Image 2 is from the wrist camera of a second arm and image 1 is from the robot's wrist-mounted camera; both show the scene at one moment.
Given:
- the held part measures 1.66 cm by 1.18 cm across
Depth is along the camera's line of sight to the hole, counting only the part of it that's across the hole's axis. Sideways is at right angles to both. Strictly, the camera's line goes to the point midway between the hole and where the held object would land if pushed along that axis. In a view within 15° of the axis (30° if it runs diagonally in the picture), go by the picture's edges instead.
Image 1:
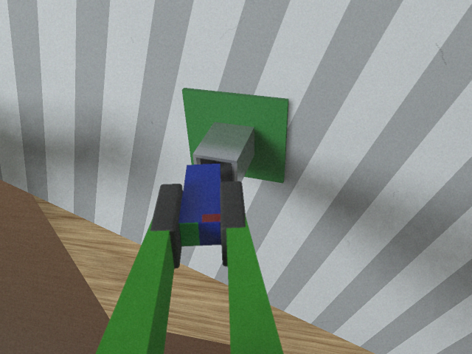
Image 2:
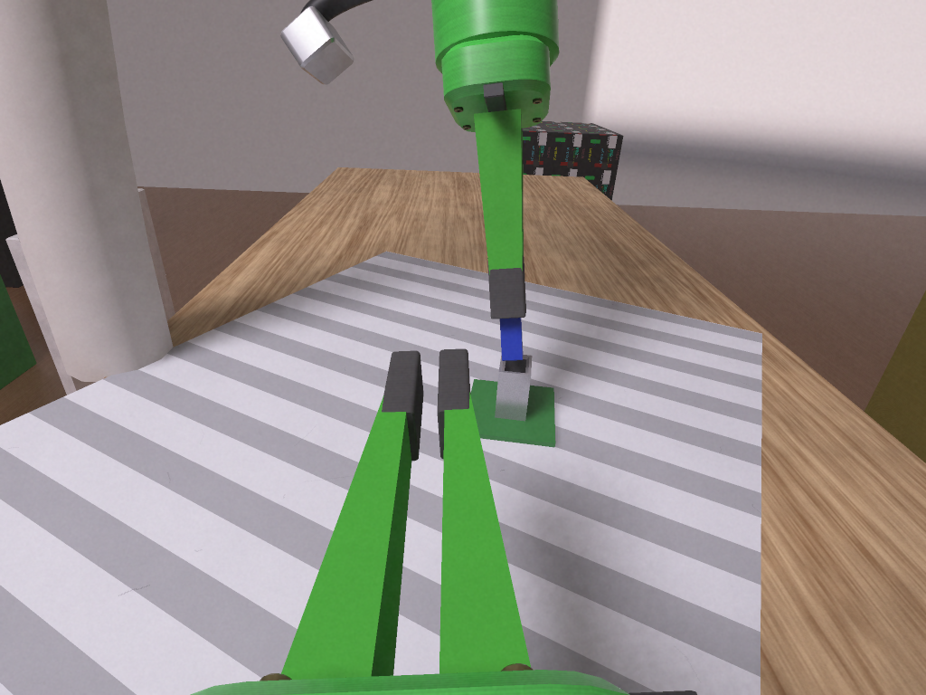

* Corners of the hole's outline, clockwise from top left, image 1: [198, 160], [231, 165], [232, 184], [201, 179]
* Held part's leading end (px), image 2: [512, 358]
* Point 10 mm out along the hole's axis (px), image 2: [517, 348]

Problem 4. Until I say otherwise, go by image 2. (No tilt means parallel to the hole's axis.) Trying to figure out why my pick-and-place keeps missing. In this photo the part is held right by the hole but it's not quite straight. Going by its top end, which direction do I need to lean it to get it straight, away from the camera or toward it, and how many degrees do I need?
Toward the camera, 20°

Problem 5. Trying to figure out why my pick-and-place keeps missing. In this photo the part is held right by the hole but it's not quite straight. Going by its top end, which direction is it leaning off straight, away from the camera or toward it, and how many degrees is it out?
Away from the camera, 20°
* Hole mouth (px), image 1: [215, 172]
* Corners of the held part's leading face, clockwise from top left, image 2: [503, 356], [523, 355], [522, 360], [501, 361]
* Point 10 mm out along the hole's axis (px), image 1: [208, 184]
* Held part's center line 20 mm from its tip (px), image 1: [202, 195]

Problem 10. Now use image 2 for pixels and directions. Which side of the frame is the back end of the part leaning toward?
Left

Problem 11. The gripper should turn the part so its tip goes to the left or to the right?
So the tip goes to the left.
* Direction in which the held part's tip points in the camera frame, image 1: [-0.02, -0.50, 0.86]

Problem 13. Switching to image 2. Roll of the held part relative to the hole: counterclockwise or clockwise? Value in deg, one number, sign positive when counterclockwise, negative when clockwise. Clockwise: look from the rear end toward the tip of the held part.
1

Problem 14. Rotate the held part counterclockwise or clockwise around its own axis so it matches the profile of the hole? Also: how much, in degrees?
1 deg clockwise

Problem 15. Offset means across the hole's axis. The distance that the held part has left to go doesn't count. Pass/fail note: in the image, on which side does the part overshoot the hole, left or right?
Left

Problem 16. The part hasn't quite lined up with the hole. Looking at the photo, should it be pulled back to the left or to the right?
It should be pulled back to the right.
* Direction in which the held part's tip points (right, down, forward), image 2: [0.06, 0.99, 0.14]
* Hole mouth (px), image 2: [515, 363]
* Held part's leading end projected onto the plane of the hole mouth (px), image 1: [207, 167]
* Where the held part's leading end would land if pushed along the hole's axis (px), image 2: [511, 366]
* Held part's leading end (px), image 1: [204, 174]
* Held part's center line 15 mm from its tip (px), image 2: [511, 333]

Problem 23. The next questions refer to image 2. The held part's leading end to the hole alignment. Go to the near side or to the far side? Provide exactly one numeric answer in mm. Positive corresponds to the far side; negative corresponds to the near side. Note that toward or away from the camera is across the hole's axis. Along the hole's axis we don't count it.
4.1
